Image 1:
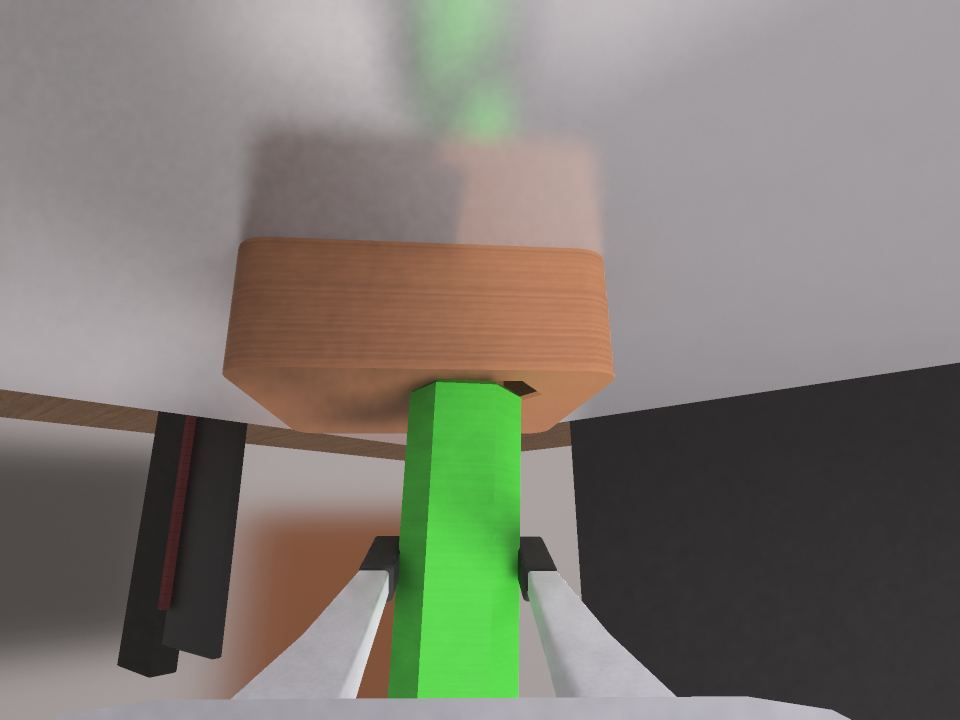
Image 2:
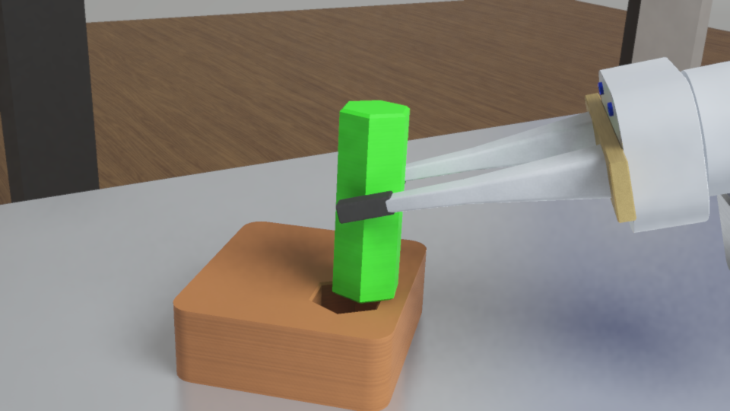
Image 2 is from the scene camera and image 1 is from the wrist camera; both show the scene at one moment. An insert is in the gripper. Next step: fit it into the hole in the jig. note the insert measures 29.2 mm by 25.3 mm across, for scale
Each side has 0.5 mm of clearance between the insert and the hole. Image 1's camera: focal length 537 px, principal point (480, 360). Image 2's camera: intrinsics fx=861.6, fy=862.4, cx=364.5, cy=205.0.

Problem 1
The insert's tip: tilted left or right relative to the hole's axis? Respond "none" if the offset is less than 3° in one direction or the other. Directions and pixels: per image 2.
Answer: none
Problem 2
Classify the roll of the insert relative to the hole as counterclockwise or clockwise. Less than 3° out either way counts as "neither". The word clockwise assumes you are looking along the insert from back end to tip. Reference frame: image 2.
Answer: Counterclockwise
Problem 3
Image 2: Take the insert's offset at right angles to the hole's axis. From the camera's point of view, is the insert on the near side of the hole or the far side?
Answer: The far side.
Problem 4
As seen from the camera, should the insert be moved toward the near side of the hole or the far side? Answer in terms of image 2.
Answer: near
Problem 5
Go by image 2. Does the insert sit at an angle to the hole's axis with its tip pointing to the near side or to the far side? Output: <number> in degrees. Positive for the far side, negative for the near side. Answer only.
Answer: -3
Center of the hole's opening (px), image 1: (484, 394)
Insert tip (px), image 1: (466, 391)
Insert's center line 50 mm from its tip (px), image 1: (457, 597)
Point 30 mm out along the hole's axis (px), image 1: (486, 506)
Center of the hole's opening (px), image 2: (347, 295)
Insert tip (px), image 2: (365, 290)
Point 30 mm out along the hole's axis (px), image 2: (349, 228)
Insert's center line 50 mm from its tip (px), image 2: (371, 174)
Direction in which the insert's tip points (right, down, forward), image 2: [-0.05, 0.94, 0.32]
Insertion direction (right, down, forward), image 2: [-0.04, 0.93, 0.37]
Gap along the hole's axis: 0.8 mm
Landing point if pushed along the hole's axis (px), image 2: (365, 291)
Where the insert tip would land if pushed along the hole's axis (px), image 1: (465, 388)
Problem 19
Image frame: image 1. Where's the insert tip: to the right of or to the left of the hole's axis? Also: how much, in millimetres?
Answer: Left, 4.8 mm
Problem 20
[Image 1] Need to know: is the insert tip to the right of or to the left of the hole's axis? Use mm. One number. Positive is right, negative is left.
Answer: -4.8
